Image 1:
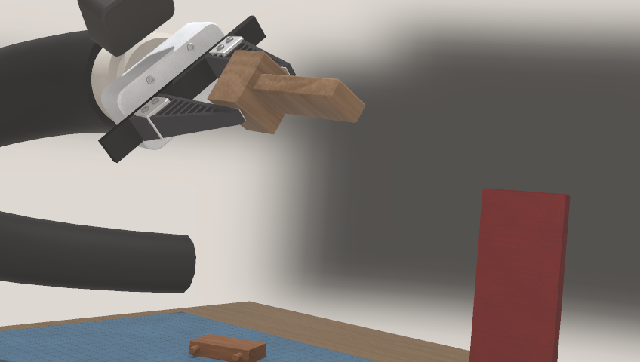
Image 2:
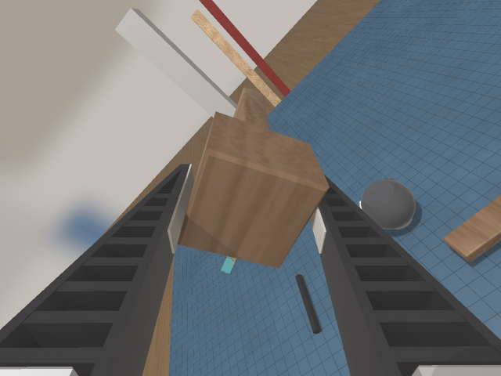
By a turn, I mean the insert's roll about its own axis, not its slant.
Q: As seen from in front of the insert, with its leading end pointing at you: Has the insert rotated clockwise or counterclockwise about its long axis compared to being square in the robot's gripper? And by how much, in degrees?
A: counterclockwise, 20 deg
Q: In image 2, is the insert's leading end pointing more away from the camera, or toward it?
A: away
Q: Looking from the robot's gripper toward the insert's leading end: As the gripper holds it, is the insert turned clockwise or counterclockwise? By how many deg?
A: clockwise, 20 deg
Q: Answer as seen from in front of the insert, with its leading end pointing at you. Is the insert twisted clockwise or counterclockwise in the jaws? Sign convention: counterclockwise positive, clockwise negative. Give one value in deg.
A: 20
